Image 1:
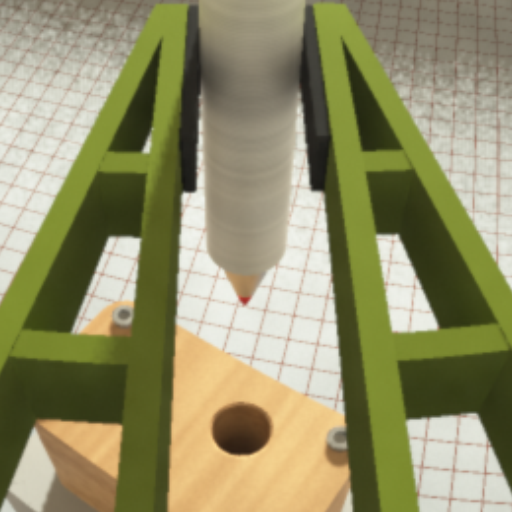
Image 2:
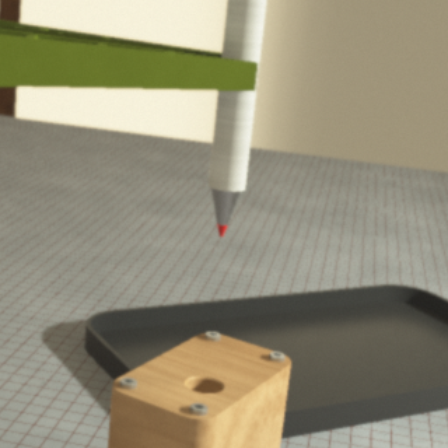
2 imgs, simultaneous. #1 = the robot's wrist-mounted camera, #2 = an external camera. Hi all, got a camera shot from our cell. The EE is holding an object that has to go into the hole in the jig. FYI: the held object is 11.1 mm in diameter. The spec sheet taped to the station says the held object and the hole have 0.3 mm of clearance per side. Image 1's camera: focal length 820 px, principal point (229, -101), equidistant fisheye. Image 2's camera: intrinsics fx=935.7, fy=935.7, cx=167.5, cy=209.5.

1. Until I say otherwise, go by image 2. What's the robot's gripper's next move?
It's lined up and straight, so slide it straight in.
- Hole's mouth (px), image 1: (241, 429)
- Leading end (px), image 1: (244, 301)
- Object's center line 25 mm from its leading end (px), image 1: (247, 199)
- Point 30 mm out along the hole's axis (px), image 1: (243, 361)
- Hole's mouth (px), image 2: (204, 384)
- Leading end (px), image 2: (221, 236)
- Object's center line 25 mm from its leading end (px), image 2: (229, 156)
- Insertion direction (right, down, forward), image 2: [-0.09, 0.96, 0.25]
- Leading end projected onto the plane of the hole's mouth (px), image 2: (205, 384)
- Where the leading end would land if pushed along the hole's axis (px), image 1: (241, 429)
